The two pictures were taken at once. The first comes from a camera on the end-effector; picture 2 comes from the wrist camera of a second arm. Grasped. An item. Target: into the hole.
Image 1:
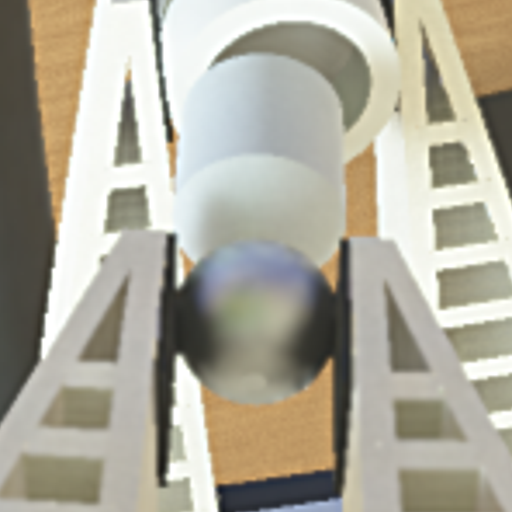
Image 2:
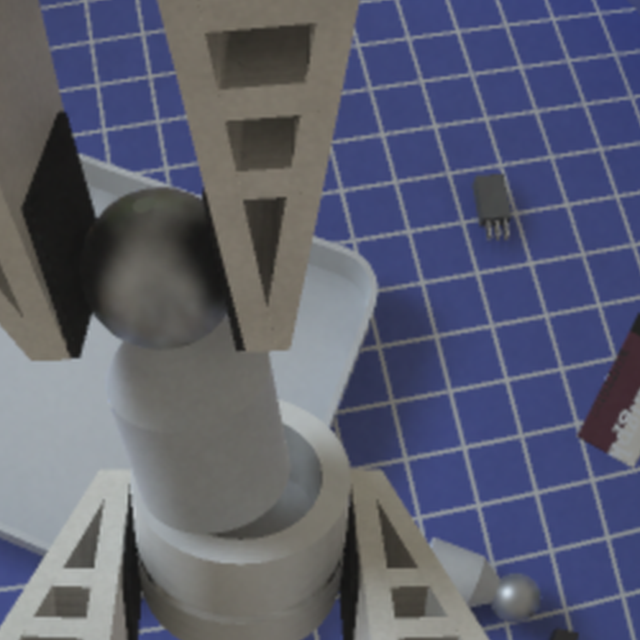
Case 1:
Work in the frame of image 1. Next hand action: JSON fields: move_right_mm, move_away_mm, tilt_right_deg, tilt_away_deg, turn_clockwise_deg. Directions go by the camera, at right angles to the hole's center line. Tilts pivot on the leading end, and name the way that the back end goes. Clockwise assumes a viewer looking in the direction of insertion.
{"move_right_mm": 3.5, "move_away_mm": -1.4, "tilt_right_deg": 9, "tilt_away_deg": 2, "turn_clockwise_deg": 0}
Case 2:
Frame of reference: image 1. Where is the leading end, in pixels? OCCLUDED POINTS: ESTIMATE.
(262, 116)
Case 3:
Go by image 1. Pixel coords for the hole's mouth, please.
(286, 91)
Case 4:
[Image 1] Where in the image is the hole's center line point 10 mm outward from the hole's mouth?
(298, 143)
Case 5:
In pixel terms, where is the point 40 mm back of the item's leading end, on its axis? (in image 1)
(254, 356)
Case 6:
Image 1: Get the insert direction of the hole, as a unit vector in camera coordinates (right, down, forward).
[-0.17, -0.52, 0.84]
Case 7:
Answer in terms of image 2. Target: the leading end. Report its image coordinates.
(214, 475)
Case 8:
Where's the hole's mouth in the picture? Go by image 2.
(240, 474)
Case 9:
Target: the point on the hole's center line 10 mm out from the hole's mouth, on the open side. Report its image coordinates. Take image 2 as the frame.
(240, 422)
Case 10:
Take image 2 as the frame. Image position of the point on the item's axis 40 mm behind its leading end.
(150, 231)
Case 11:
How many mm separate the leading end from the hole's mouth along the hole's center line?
1.9 mm
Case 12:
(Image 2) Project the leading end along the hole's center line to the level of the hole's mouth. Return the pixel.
(214, 484)
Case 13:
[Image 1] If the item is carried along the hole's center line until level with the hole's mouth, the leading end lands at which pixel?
(260, 107)
